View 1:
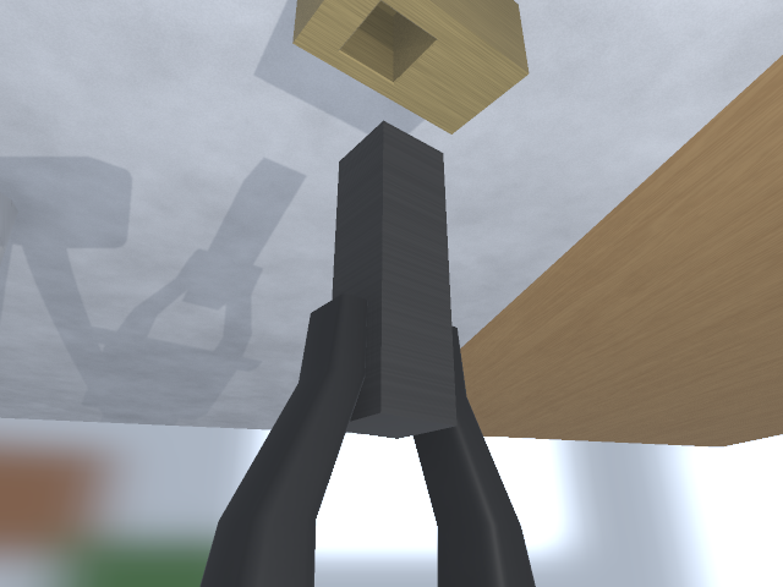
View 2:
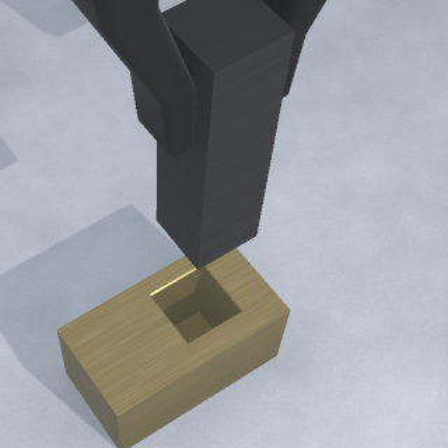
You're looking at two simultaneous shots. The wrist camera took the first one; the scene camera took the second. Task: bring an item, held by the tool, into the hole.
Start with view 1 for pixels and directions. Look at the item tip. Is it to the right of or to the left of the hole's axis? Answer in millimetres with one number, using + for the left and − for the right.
-1

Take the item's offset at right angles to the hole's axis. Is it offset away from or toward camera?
Toward

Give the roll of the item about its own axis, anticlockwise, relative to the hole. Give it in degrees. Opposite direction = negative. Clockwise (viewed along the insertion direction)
0
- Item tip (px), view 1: [390, 157]
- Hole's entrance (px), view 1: [387, 45]
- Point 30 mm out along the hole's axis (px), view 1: [387, 122]
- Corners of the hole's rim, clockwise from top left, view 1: [380, 2], [436, 40], [393, 83], [339, 51]
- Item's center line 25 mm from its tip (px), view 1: [390, 238]
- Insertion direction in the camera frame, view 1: [0.00, -0.90, 0.43]
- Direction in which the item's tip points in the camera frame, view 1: [0.00, -0.90, 0.43]
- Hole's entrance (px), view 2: [196, 302]
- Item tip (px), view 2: [206, 228]
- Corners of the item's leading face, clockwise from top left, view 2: [156, 220], [214, 188], [256, 235], [197, 270]
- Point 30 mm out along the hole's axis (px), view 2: [200, 251]
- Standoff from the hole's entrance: 43 mm
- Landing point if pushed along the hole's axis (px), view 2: [198, 305]
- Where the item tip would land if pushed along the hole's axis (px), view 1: [390, 42]

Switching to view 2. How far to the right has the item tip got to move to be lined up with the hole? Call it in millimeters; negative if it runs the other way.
-1

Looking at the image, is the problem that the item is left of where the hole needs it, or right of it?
It's right of it.

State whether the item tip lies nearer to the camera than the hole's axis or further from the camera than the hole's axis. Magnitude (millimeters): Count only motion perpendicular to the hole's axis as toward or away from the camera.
1 mm nearer
